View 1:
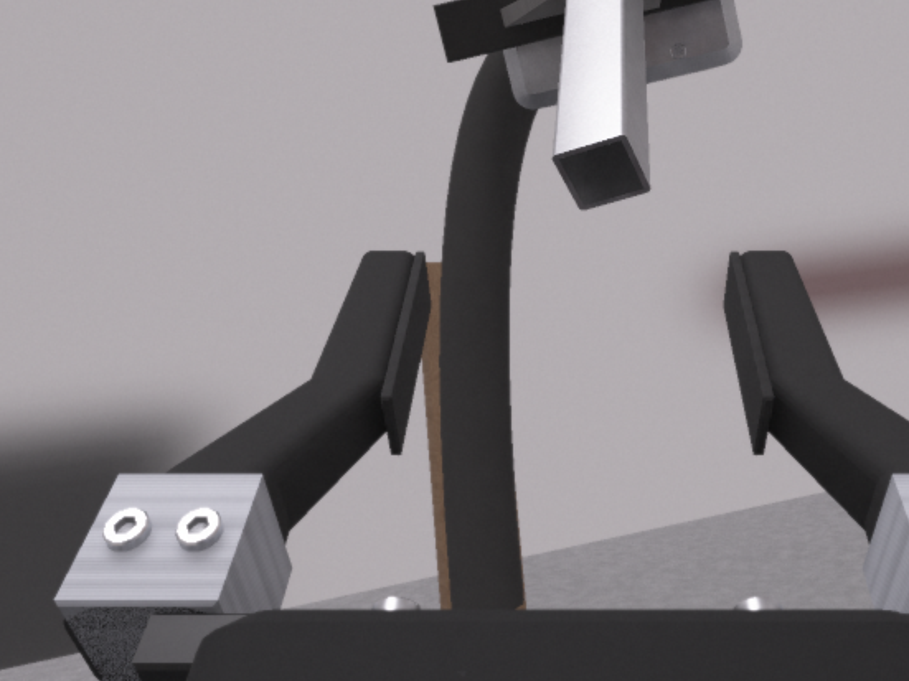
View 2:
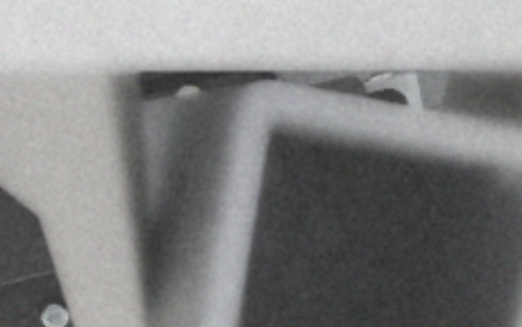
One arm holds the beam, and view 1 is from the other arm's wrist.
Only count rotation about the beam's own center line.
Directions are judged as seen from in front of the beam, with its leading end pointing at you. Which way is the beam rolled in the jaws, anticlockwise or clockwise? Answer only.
Anticlockwise

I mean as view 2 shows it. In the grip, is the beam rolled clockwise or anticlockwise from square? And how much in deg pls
Clockwise, 10°

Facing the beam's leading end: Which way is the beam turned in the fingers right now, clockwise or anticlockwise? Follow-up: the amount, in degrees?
Anticlockwise, 10°
